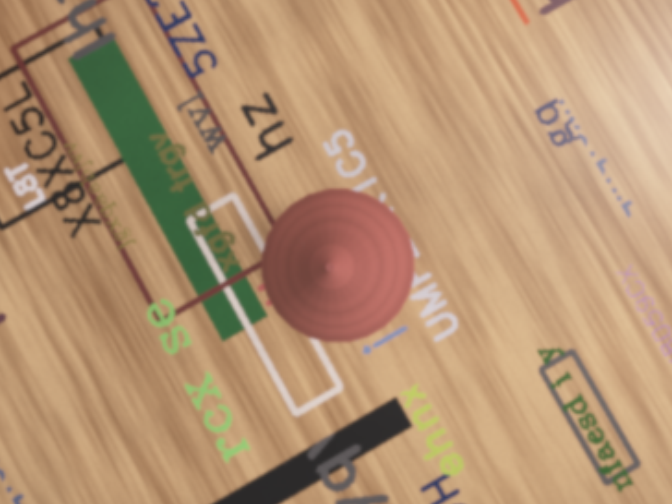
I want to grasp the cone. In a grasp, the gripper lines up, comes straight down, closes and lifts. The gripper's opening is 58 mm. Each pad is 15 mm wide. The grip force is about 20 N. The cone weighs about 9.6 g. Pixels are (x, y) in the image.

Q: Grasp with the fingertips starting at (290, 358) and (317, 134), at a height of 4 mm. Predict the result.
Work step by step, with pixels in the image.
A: Way in: clear.
The fingers overlap it by 19 mm from their tips.
They meet a corner or a slope.
That's too steep for friction to hold.
Answer: It slips out of the fingers as they lift.
